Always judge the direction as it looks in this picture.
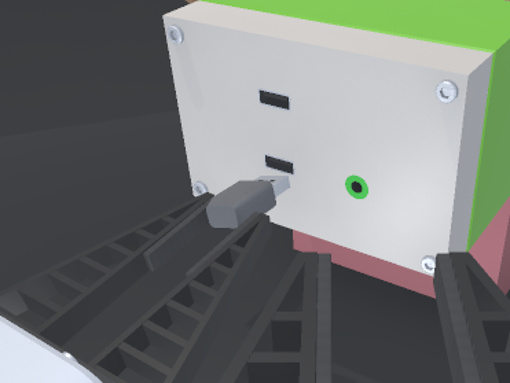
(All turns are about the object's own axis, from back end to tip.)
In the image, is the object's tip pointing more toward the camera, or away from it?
Away
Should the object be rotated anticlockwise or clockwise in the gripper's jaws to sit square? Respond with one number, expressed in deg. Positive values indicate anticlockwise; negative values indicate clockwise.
-14.8
